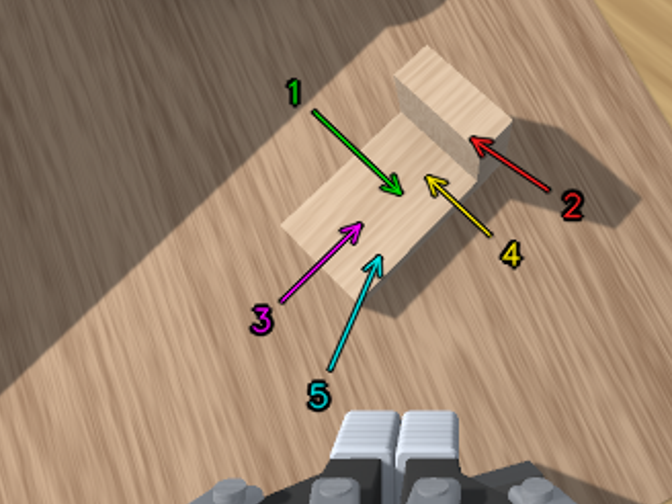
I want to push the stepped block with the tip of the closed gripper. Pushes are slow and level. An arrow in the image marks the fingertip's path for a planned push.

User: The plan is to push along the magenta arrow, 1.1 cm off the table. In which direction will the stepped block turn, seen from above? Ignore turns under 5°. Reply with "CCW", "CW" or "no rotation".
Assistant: no rotation
